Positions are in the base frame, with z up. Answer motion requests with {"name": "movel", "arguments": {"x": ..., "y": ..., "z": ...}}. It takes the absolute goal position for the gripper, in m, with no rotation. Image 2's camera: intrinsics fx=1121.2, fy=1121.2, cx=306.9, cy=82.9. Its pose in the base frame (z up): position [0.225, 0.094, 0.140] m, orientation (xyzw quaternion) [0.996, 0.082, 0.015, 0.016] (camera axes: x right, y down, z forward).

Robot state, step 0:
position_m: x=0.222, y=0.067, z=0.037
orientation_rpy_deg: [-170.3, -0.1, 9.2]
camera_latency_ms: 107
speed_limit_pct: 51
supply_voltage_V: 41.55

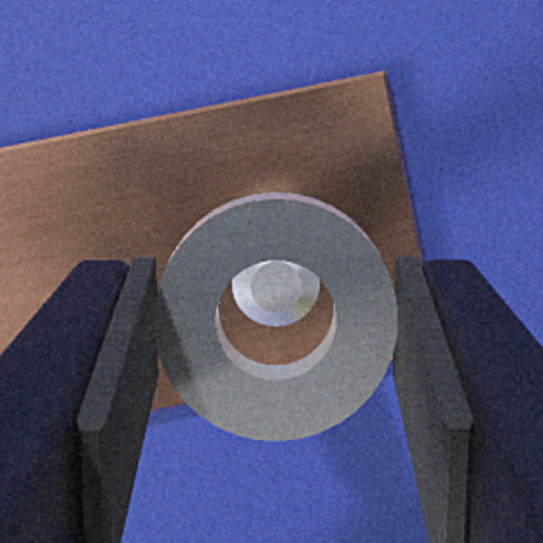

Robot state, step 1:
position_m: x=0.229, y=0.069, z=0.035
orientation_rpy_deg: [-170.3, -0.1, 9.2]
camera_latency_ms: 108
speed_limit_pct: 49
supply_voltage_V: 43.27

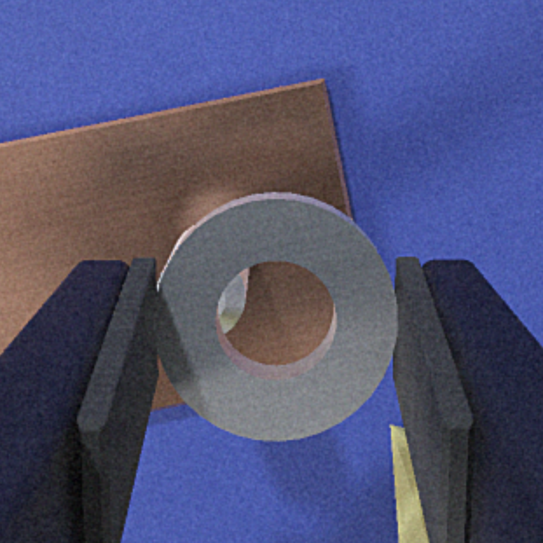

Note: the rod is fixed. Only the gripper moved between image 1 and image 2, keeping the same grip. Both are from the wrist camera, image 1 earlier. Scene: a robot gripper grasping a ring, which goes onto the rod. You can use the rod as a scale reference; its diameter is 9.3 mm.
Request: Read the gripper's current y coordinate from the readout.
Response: 0.069 m
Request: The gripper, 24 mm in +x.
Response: {"name": "movel", "arguments": {"x": 0.253, "y": 0.069, "z": 0.035}}
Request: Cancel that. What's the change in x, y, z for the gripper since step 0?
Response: x=0.007, y=0.002, z=-0.002
